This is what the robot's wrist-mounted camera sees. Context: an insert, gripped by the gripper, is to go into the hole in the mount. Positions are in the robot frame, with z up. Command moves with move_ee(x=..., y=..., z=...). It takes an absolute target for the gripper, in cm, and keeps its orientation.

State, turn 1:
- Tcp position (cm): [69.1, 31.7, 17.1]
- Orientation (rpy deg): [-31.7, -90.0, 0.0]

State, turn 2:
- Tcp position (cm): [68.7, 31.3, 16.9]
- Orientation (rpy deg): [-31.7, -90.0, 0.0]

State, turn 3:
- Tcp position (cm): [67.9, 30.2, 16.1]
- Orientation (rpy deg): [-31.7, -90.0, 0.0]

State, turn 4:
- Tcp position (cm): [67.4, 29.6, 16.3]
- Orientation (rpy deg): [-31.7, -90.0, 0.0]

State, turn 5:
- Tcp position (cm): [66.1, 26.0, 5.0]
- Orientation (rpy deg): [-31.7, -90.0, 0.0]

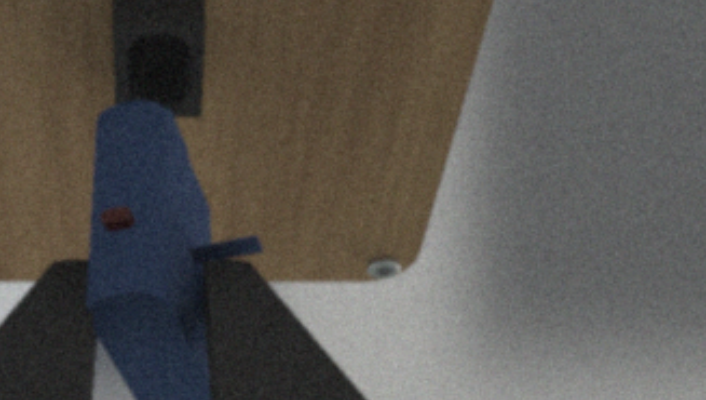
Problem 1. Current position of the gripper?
[66.1, 26.0, 5.0]

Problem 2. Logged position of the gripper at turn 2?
[68.7, 31.3, 16.9]

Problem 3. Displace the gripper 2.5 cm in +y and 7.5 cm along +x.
move_ee(x=73.6, y=28.5, z=5.0)
